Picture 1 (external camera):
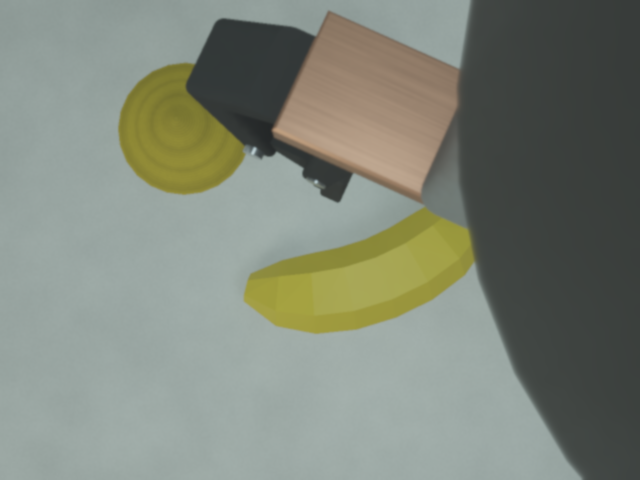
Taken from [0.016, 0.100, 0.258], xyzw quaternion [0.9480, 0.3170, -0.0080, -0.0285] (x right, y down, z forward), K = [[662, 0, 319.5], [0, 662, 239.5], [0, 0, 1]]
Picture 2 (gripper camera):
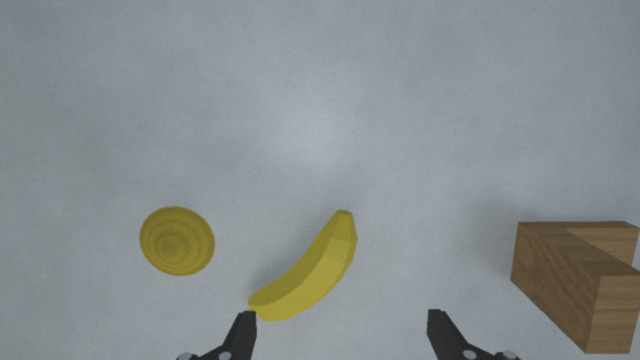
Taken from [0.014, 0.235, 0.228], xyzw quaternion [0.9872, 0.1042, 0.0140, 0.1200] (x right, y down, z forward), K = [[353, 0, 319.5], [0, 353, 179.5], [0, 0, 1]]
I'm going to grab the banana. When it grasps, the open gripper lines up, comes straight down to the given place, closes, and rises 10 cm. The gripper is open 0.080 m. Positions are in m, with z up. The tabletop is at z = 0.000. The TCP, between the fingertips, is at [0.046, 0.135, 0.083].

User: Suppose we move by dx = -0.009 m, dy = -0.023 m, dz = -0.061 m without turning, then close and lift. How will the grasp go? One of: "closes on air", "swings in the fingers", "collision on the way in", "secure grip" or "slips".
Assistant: slips

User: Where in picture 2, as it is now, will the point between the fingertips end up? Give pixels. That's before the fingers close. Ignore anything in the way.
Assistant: [314, 290]
